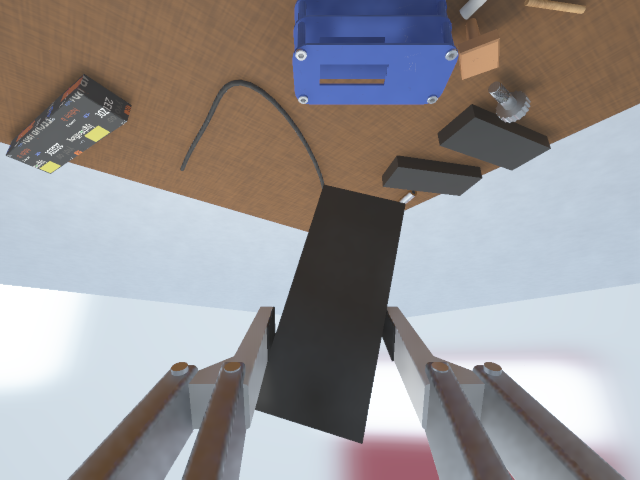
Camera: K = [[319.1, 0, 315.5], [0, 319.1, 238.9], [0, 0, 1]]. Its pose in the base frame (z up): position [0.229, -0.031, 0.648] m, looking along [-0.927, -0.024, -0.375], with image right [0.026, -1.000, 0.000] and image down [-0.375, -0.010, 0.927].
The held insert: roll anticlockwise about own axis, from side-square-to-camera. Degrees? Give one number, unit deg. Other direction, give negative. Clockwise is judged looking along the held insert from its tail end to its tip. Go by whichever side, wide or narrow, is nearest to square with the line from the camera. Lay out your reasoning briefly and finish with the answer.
Across its tip, its midline runs from (323, 192) to (401, 211)
Square to the camera, that would run from (323, 192) to (401, 211)
So it's rolled about 0°
Answer: 0
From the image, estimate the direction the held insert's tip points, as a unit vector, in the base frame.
[-0.06, -0.27, -0.96]
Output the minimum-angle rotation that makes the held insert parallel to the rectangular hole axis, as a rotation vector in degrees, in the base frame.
[16, -3, 0]
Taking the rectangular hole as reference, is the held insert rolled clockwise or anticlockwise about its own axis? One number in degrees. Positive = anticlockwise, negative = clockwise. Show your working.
Across its tip, its midline runs from (323, 192) to (401, 211)
Matched to the rectangular hole, that would run from (323, 192) to (401, 211)
So it's rolled about 0°
Answer: 0
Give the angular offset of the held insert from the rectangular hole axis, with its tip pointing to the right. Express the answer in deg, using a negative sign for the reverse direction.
15
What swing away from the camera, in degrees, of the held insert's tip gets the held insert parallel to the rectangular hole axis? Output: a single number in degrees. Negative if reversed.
-6
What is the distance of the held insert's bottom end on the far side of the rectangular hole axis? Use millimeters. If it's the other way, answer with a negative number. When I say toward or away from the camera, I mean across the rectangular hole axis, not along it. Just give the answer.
-1.1
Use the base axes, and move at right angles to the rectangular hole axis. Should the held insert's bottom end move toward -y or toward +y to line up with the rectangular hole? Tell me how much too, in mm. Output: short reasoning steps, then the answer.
Move to the right ≈ -0.7 mm, along [0.18, -0.98, 0.00]
Move further from the camera ≈ 1.1 mm, along [-0.98, -0.18, 0.00]
y: -0.7 × -0.98 + 1.1 × -0.18 = 0.5 mm
Answer: +y, 0.5 mm
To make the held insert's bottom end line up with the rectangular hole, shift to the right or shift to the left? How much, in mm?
left, 0.7 mm
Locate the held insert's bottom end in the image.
(362, 202)
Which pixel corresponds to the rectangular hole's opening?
(353, 75)
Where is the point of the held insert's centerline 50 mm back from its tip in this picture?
(339, 291)
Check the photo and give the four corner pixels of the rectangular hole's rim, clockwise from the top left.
(319, 64), (388, 64), (383, 85), (319, 85)
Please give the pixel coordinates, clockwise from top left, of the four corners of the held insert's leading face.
(323, 184), (405, 203), (398, 218), (322, 200)
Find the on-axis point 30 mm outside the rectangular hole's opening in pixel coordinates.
(355, 112)
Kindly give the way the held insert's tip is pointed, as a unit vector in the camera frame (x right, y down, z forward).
[0.27, -0.87, 0.42]
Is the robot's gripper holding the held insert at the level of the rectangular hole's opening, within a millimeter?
no
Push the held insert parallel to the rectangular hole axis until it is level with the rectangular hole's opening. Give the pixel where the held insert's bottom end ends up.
(354, 73)
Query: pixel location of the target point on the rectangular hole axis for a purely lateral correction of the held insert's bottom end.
(360, 203)
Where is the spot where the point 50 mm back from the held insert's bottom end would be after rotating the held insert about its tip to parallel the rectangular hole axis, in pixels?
(367, 297)
